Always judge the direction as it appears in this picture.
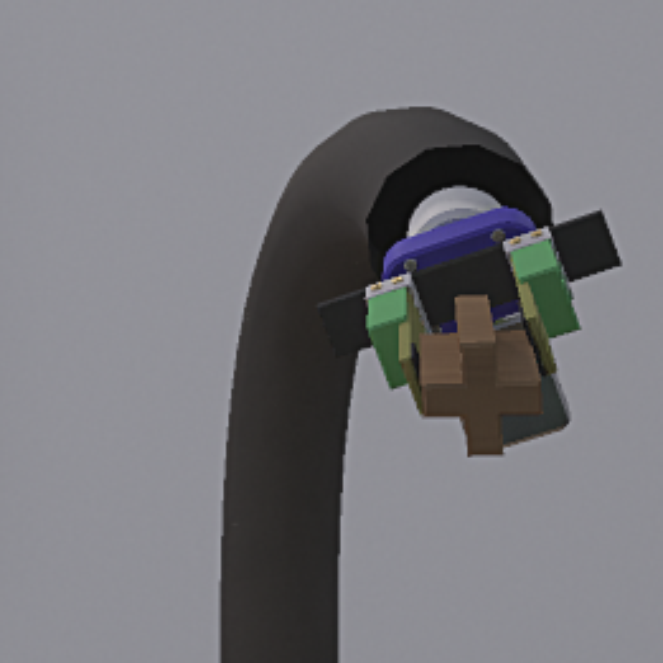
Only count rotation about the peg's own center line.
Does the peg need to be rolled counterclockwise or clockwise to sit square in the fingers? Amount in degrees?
16.0 degrees counterclockwise
